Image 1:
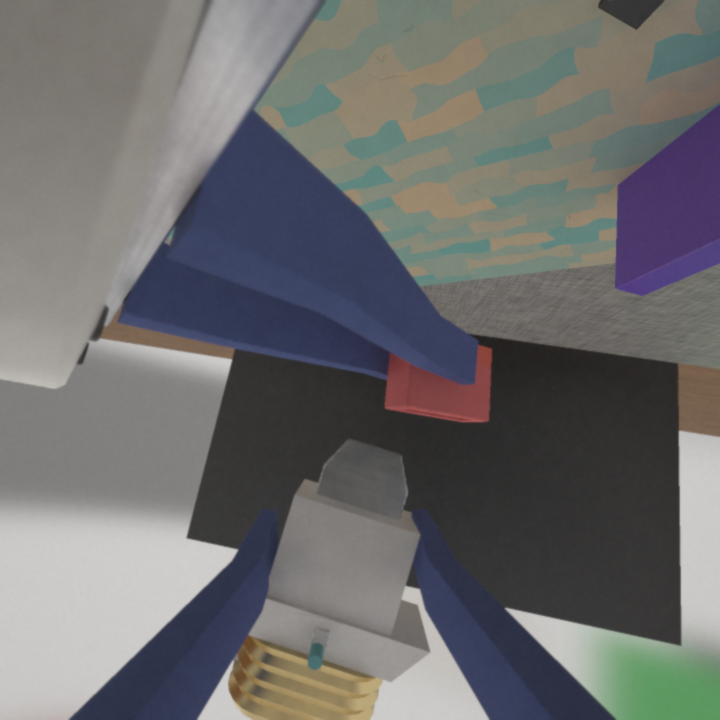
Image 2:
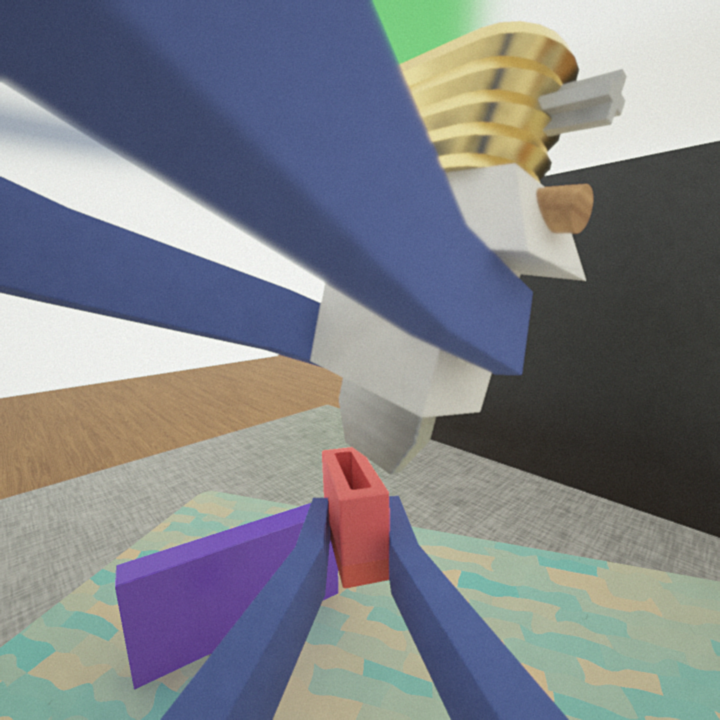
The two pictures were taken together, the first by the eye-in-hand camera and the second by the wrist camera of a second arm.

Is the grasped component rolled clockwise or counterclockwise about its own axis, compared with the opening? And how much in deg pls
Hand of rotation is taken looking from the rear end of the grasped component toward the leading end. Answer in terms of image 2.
27° counterclockwise
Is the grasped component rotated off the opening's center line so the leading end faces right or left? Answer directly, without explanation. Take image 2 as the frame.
left
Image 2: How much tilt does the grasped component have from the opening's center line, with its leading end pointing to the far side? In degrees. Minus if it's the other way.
+3
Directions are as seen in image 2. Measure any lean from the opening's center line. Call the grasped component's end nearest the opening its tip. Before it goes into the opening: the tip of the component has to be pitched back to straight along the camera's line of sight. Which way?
Toward the lens
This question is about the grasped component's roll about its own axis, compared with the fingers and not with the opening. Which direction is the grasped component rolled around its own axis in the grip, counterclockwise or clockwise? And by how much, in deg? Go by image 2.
2° counterclockwise
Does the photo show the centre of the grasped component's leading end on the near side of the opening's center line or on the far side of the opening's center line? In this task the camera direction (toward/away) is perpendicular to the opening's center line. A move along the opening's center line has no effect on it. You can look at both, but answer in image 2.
near side
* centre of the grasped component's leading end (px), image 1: (374, 447)
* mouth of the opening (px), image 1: (437, 415)
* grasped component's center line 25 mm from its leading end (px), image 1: (348, 532)
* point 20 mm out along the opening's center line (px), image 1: (432, 480)
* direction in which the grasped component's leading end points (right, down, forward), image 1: [0.29, -0.96, 0.04]
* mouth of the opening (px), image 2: (350, 468)
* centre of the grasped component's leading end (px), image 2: (370, 456)
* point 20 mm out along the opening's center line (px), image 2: (348, 399)
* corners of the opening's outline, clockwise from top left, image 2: (333, 452), (351, 450), (372, 487), (350, 490)
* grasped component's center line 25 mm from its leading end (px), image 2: (396, 346)
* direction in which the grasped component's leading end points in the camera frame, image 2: [-0.20, 0.96, 0.22]
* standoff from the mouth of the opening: 12.0 mm
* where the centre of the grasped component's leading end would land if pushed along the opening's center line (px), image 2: (372, 506)
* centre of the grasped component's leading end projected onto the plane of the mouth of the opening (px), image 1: (378, 405)
